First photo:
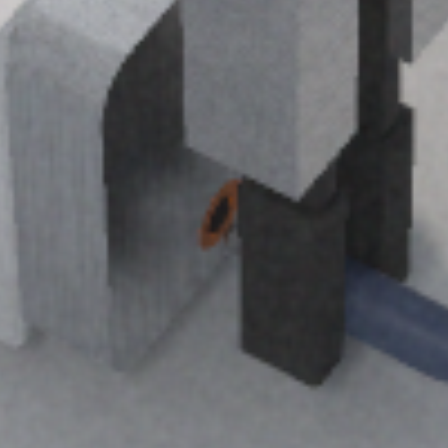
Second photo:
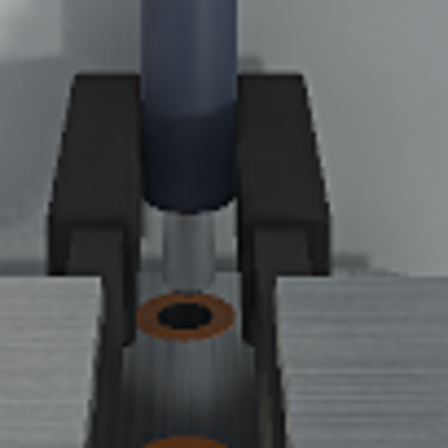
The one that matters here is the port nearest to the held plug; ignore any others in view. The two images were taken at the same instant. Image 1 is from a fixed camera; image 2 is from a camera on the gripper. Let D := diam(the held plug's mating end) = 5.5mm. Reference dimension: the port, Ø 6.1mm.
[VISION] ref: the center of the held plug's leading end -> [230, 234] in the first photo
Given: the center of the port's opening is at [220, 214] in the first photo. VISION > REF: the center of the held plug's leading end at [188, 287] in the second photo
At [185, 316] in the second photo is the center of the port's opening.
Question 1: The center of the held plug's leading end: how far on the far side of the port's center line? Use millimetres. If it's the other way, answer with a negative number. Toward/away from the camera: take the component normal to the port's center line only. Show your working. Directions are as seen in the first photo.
The first photo: tip at [230, 234], port at [220, 214]
The second photo: tip at [188, 287], port at [185, 316]
Let g be the gap along the axis, d the offset away from the first photo's camera, and s the offset downward in the first photo
s ≈ 1.9 mm
In the first photo it looks 2.6 mm out along the axis: 0.94 g + 0.34 d = 2.6
In the second photo it looks 0.5 mm across the axis (right is positive): -0.55 d + 0.84 s = 0.5
Solving: g = 2.0 mm, d = 2.0 mm
=> +2.0
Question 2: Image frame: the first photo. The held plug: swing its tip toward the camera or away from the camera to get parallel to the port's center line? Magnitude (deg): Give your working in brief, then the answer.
Tip at [230, 234]
30 mm back along its center line: [409, 326]
If it were straight, that would be at [411, 324]
The difference has a component of 0.6 px toward the camera
At about 2.15 px/mm, that's 0.6 / 2.15 = 0.3 mm
Its back end leans asin(0.3 / 30) = 1° that way, so its tip points away from the camera
=> 1 deg toward
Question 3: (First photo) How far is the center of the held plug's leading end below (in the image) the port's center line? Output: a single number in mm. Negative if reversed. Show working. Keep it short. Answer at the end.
Tip at [230, 234], port at [220, 214]
Gap along the axis ≈ 2.0 mm
Pushed straight in, it lands at [218, 228]
Its miss has a component of 13.7 px down in the image
Scale that way ≈ 7.05 px/mm
Offset = 13.7 / 7.05 = 1.9 mm
=> +1.9
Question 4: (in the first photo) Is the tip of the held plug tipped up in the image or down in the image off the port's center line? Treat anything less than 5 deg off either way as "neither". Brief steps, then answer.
Tip at [230, 234]
30 mm back along its center line: [409, 326]
If it were straight, that would be at [411, 324]
The difference has a component of 3.3 px down in the image
At about 7.15 px/mm, that's 3.3 / 7.15 = 0.5 mm
Its back end leans asin(0.5 / 30) = 1° that way, so its tip points up in the image
=> neither
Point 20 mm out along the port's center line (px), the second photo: [181, 144]
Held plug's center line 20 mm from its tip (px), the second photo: [188, 116]
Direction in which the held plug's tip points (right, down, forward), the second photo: [0.00, 0.93, 0.36]
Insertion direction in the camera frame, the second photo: [0.02, 0.93, 0.36]
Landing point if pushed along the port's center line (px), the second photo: [189, 303]
